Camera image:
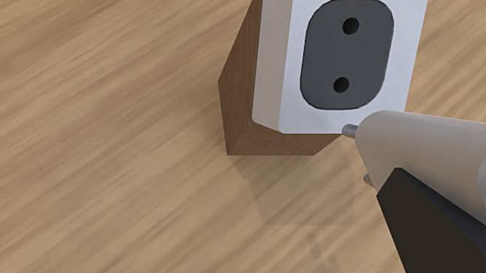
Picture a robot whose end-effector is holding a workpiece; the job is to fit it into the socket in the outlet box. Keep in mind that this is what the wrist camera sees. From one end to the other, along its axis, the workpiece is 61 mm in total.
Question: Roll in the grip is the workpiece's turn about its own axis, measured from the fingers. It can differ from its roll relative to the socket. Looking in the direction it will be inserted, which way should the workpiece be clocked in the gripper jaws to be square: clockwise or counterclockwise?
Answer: Clockwise
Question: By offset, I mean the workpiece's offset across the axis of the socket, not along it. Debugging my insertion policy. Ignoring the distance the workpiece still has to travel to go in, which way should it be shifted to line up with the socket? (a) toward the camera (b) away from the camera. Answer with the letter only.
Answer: a
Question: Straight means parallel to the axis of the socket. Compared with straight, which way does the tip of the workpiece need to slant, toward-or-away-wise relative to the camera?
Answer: Toward the camera
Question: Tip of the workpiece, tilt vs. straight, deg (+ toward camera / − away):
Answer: -8°
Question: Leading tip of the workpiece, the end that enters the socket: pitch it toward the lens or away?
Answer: Toward the lens
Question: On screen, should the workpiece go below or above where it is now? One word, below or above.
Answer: above
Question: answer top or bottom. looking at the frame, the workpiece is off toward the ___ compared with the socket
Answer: bottom
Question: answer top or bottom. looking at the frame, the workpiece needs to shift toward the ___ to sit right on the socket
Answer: top
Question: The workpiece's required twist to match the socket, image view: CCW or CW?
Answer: CW
